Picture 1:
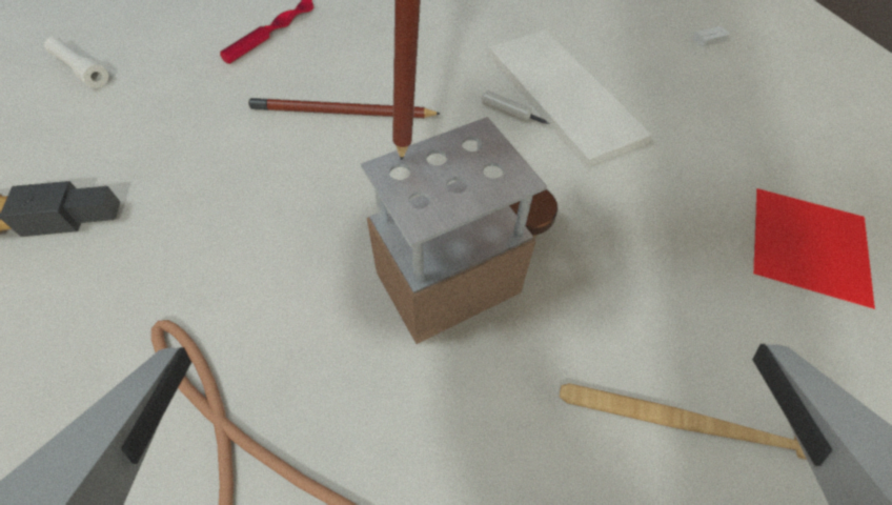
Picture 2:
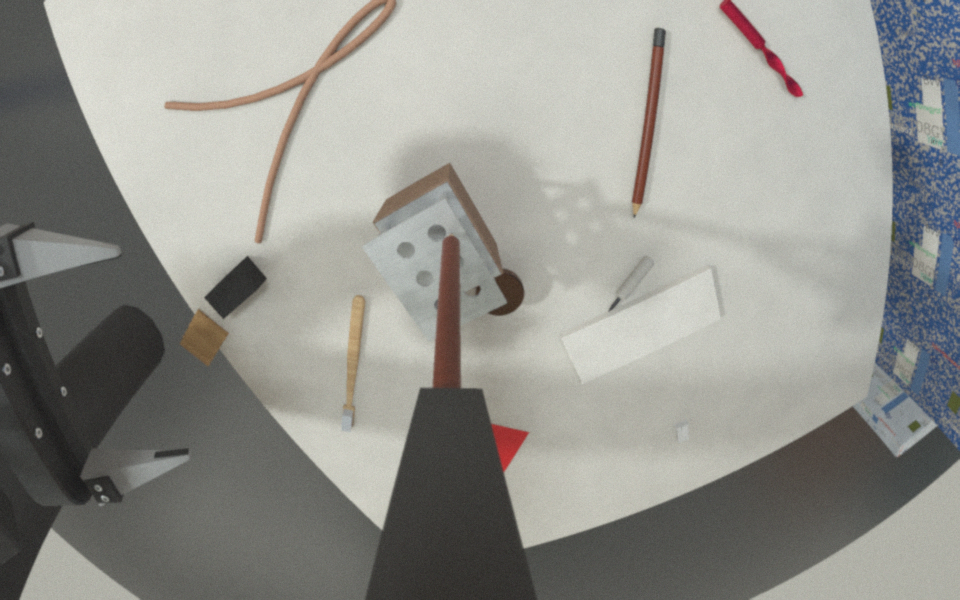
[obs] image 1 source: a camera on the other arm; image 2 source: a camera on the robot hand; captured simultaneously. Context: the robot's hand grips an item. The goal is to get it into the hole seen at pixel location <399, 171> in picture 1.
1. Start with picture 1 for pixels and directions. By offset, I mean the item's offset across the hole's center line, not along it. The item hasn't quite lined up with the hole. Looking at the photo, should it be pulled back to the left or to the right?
It should be pulled back to the left.
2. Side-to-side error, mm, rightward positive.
1.2 mm
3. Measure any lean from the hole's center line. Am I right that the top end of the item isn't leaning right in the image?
No
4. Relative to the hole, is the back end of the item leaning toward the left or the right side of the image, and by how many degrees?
Toward the right side, 5 degrees
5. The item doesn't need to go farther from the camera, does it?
No, it doesn't.
